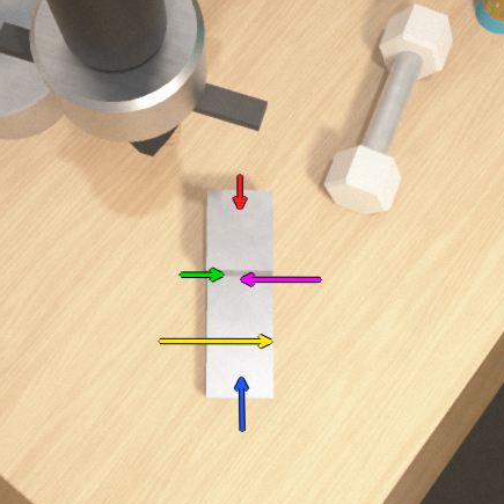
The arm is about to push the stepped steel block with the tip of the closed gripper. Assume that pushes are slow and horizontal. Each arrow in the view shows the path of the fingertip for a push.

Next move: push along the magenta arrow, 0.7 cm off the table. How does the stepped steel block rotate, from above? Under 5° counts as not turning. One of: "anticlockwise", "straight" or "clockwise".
straight

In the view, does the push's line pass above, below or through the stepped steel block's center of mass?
Through it

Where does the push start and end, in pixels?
From (319, 279) to (242, 279)
